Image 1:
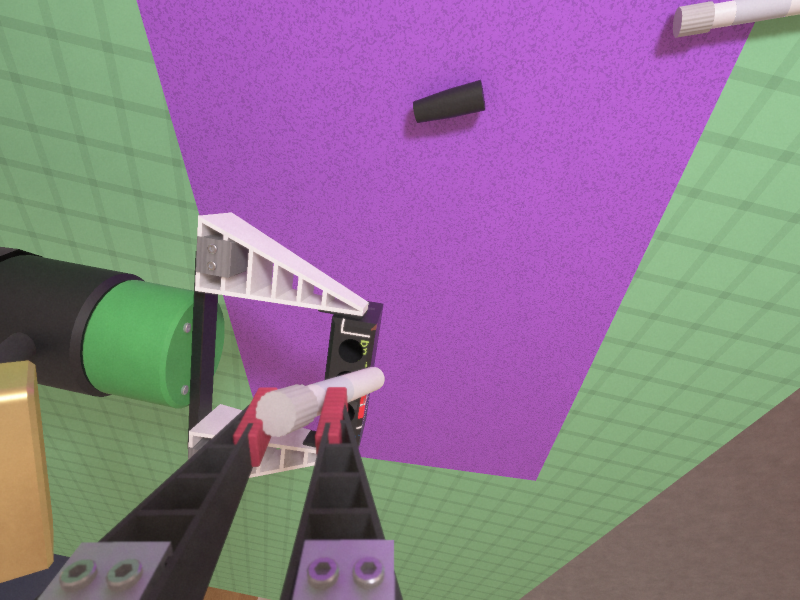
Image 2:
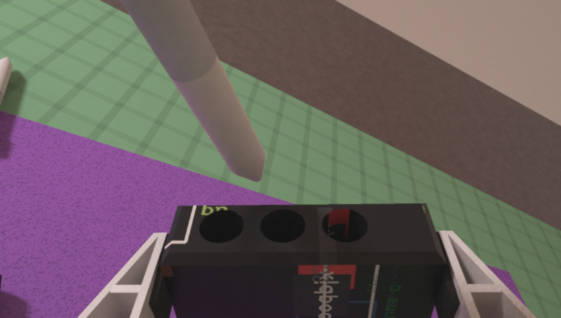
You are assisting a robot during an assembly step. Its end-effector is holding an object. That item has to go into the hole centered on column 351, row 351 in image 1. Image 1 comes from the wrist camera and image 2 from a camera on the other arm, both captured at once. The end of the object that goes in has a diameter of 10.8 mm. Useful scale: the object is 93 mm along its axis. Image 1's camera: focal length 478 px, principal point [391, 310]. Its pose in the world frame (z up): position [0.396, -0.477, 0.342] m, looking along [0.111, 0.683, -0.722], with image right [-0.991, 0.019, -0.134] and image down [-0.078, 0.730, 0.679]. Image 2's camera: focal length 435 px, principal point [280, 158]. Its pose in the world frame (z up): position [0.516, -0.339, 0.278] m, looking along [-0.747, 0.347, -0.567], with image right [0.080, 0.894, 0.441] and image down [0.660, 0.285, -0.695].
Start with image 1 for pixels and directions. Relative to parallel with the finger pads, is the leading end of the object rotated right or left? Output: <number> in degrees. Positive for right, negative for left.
18.2
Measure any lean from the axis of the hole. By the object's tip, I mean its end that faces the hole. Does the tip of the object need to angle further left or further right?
Further left
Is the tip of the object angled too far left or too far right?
Too far right
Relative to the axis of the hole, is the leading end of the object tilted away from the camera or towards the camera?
Away
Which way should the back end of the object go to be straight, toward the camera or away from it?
Away from the camera, by 10.2°.
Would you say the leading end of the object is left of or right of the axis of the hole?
Right
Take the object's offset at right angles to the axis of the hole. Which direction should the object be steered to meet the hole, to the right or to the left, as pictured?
It should be steered to the left.
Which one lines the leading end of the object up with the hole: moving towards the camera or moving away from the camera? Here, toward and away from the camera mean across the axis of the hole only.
Towards
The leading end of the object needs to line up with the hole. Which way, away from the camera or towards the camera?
Towards
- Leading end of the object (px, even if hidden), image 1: [380, 376]
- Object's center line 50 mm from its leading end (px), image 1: [336, 391]
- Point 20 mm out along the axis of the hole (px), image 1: [344, 366]
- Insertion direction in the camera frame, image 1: [0.06, -0.26, 0.96]
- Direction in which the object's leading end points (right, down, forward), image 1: [0.31, 0.01, 0.95]
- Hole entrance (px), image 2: [221, 225]
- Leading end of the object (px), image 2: [257, 178]
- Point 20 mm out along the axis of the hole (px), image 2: [211, 168]
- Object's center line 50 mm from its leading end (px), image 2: [183, 48]
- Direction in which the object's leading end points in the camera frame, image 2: [0.26, 0.56, 0.79]
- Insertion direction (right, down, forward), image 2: [0.04, 0.79, 0.62]
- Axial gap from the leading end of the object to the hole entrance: 3.2 mm
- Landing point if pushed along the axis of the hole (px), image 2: [258, 186]
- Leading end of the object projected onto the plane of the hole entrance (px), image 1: [380, 373]
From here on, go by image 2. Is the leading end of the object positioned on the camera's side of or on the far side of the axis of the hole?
Far side
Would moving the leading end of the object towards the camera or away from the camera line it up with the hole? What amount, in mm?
Towards, 13.9 mm
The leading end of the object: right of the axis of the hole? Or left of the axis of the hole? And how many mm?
Right, 11.7 mm
